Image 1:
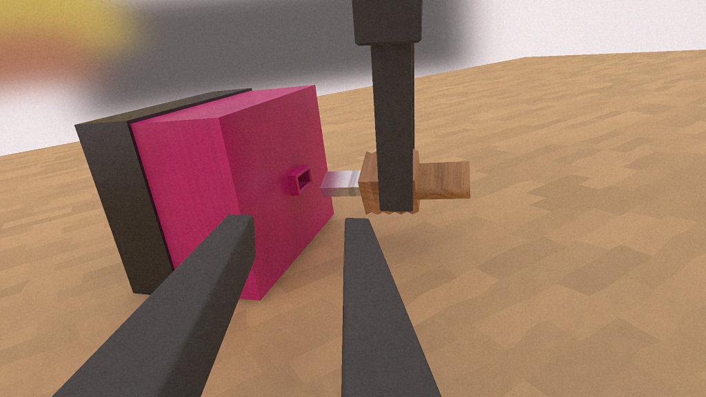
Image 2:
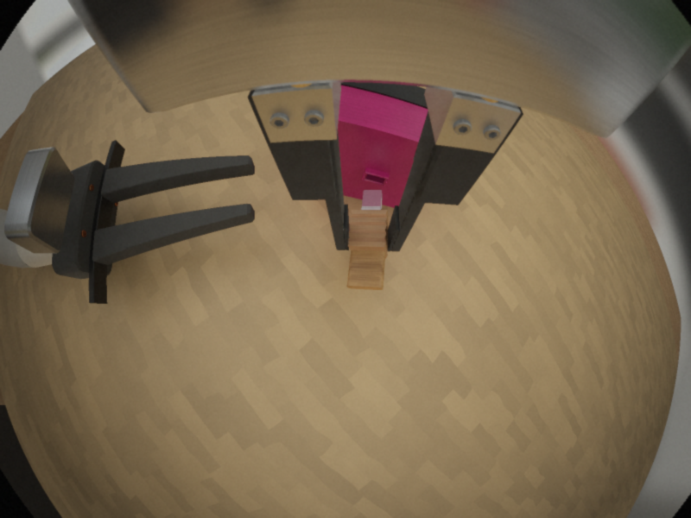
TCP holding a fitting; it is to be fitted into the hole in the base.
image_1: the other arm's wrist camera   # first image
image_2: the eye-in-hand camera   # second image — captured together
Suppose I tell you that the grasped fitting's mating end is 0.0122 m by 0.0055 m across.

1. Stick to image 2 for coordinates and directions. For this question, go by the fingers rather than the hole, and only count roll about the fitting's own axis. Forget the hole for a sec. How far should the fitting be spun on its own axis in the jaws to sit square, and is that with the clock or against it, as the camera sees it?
10.1 degrees with the clock

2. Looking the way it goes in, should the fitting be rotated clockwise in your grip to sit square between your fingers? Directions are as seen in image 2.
Yes

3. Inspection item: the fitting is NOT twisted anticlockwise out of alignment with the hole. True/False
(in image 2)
False

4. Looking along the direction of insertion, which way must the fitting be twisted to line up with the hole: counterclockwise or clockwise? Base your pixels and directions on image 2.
clockwise

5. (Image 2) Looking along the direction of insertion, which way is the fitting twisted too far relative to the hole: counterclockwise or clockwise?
counterclockwise

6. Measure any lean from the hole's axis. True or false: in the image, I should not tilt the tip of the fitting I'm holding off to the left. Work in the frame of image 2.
True

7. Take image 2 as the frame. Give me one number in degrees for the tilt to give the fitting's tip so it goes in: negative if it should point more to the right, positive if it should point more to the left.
-3.5°

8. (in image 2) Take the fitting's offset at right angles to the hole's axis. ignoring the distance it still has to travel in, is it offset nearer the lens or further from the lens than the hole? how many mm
further from the lens, 2 mm
